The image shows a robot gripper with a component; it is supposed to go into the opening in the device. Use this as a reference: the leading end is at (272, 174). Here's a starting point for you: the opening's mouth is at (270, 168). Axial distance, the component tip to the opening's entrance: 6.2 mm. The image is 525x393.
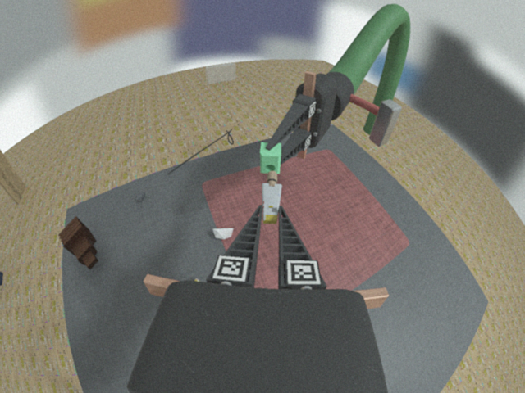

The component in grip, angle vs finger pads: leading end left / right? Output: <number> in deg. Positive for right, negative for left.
0.0
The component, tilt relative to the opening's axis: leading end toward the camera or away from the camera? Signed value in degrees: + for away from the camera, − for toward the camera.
0.0
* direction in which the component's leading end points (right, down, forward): [0.07, -0.76, 0.64]
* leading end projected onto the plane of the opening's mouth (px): (272, 169)
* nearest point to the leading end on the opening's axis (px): (270, 172)
